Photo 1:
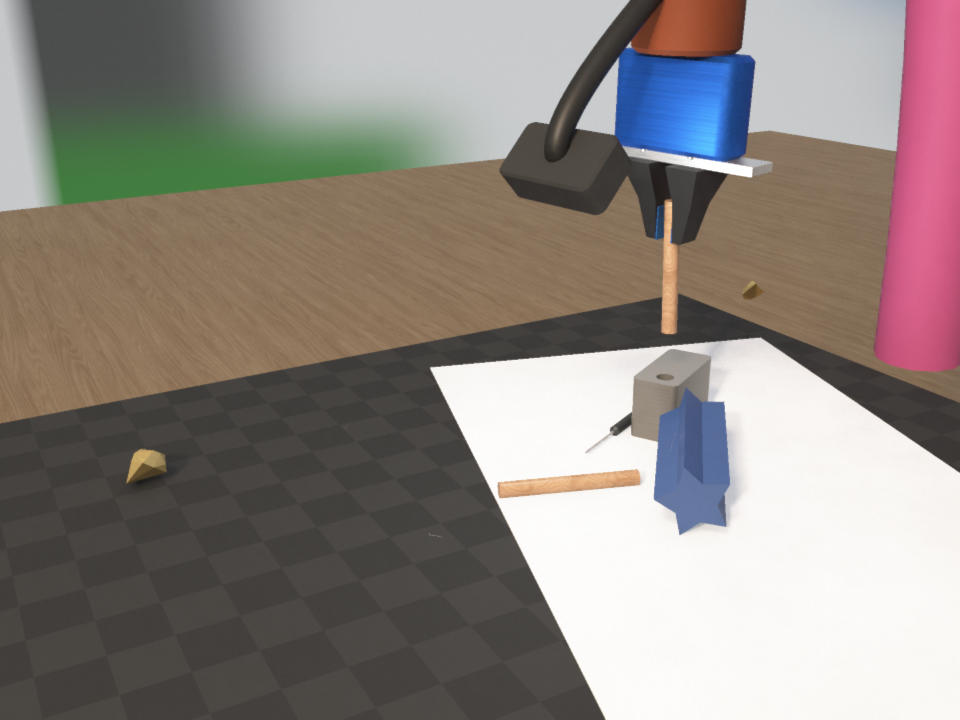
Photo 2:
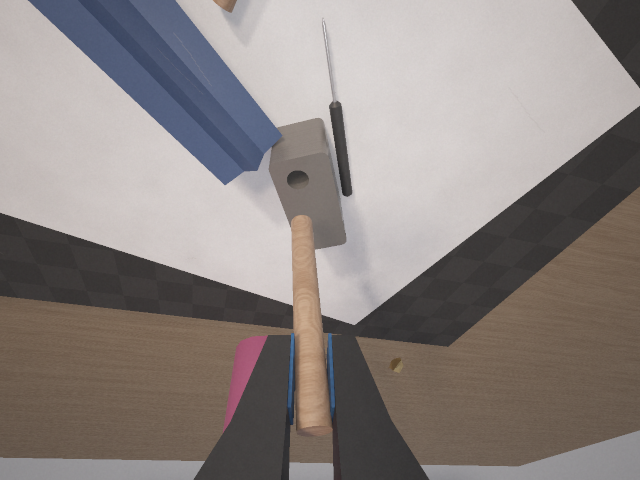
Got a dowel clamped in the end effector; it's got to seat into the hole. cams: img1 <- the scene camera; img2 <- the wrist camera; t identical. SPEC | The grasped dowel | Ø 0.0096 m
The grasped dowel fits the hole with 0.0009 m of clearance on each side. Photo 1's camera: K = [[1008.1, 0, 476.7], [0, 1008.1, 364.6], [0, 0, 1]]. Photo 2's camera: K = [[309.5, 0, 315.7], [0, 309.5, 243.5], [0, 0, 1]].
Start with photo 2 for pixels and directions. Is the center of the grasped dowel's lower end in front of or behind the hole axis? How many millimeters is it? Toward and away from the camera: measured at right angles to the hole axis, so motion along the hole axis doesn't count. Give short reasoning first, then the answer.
Photo 2: tip at (301, 223), hole at (297, 180)
Photo 1: tip at (669, 331), hole at (665, 377)
Let g be the gap along the axis, d the offset away from photo 2's camera, and s the offset to the right in photo 2
s ≈ 1.8 mm
In photo 2 it looks 19.2 mm out along the axis: 0.54 g + 0.84 d - 0.01 s = 19.2
In photo 1 it looks 28.9 mm out along the axis: 0.93 g + 0.29 d + 0.22 s = 28.9
Solving: g = 29.4 mm, d = 4.0 mm
=> 4.0 mm behind
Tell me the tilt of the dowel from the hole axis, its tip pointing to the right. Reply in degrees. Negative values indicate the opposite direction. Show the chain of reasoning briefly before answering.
Tip at (301, 223)
50 mm back along its center line: (307, 319)
If it were straight, that would be at (302, 319)
The difference has a component of 5.4 px to the right
At about 2.95 px/mm, that's 5.4 / 2.95 = 1.8 mm
Its rear end leans asin(1.8 / 50) = 2° that way, so its tip points to the left
=> -2
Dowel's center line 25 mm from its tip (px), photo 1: (670, 293)
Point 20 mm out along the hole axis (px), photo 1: (666, 347)
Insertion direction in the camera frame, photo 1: [0.01, 0.93, 0.36]
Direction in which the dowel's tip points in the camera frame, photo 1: [0.04, 0.94, 0.33]
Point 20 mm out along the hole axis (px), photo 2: (297, 203)
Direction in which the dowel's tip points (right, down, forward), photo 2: [-0.07, -0.70, 0.71]
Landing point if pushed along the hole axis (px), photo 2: (301, 186)
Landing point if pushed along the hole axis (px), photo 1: (666, 374)
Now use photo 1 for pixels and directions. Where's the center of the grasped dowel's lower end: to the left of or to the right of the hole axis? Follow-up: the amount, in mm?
0.8 mm right
